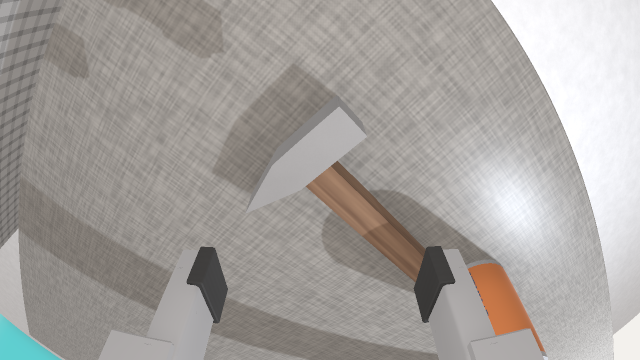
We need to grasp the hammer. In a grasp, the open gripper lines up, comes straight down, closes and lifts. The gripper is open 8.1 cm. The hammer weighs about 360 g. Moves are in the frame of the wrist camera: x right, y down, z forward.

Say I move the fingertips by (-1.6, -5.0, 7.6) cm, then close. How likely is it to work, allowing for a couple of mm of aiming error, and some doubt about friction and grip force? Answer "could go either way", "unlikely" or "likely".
could go either way
